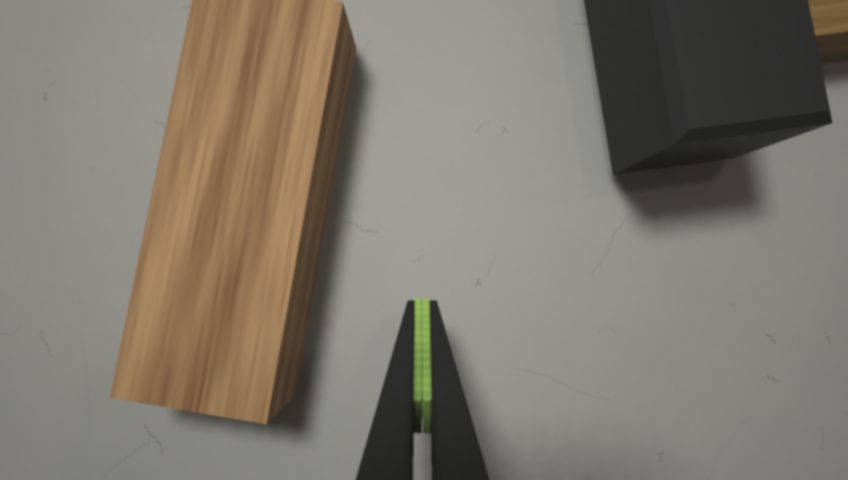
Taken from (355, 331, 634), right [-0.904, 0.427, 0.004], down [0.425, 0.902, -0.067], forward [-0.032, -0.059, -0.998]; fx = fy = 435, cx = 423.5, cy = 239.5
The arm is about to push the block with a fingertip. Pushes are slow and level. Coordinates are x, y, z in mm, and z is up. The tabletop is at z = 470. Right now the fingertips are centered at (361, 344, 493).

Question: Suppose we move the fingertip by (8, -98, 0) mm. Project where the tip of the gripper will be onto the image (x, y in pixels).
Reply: (274, 58)

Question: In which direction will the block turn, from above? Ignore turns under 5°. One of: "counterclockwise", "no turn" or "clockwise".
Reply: counterclockwise

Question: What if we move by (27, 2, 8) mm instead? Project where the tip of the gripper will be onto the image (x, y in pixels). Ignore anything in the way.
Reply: (344, 361)

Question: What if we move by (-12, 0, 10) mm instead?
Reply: (459, 300)

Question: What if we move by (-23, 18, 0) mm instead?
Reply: (512, 335)

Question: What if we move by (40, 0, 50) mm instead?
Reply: (243, 425)

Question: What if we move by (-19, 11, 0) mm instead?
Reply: (490, 321)

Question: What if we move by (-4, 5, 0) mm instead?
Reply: (439, 323)
